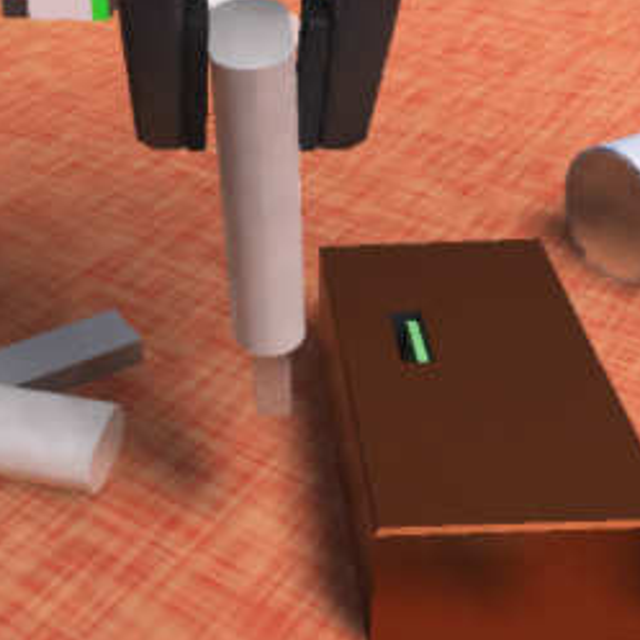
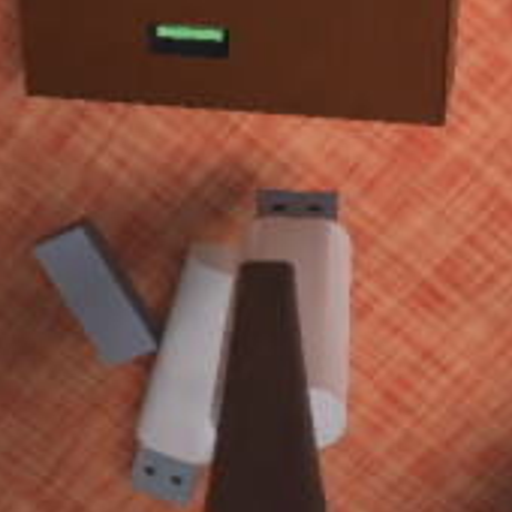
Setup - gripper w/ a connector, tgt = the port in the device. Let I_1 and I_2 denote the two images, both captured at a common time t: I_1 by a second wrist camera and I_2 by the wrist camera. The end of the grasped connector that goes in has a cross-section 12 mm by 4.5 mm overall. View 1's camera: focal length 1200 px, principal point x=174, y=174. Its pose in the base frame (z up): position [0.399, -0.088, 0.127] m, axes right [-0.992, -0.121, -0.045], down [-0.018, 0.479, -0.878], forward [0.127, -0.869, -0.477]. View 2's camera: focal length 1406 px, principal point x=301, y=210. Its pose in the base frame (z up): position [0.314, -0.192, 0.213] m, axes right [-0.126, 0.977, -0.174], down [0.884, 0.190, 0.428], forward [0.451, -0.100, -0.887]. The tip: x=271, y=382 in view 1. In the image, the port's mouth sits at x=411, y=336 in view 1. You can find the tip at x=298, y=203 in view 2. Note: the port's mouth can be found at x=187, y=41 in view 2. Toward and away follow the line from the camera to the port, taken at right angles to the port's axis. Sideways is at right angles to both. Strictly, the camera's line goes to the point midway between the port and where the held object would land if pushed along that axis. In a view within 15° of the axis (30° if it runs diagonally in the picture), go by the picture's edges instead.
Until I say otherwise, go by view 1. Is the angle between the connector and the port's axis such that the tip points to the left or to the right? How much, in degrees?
2 degrees right
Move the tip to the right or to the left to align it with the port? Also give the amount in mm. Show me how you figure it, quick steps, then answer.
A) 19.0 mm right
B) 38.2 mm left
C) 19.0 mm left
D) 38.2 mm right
Tip at x=271, y=382, port at x=411, y=336
Gap along the axis ≈ 6.7 mm
Pushed straight in, it lands at x=271, y=422
Its miss has a component of 137.3 px to the left
Scale that way ≈ 7.24 px/mm
Offset = 137.3 / 7.24 = 19.0 mm
=> A
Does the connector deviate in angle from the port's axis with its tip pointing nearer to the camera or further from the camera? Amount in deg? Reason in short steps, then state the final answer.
Tip at x=271, y=382
50 mm back along its center line: x=250, y=51
If it were straight, that would be at x=268, y=24
The difference has a component of 24.0 px nearer to the camera
At about 3.57 px/mm, that's 24.0 / 3.57 = 6.7 mm
Its rear end leans asin(6.7 / 50) = 8° that way, so its tip points further from the camera
=> 8 degrees further
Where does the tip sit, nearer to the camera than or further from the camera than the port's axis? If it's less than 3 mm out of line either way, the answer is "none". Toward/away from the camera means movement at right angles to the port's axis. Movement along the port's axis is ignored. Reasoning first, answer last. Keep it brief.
View 1: tip at x=271, y=382, port at x=411, y=336
View 2: tip at x=298, y=203, port at x=187, y=41
Let g be the gap along the axis, d the offset away from view 1's camera, and s the offset to the right in view 1
s ≈ -19.0 mm
In view 1 it looks -7.5 mm out along the axis: 0.81 g + 0.59 d + 0.04 s = -7.5
In view 2 it looks 27.4 mm across the axis (right is positive): -0.88 d - 0.48 s = 27.4
Solving: g = 6.8 mm, d = -20.8 mm
=> nearer
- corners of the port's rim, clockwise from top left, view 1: x=388, y=312, x=420, y=311, x=436, y=361, x=401, y=362
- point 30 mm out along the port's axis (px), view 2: x=130, y=116
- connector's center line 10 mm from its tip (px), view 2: x=295, y=236
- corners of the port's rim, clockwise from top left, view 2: x=146, y=22, x=228, y=28, x=229, y=59, x=147, y=54
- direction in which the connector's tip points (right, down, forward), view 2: [0.05, -0.48, 0.88]
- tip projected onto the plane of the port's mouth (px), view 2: x=306, y=184
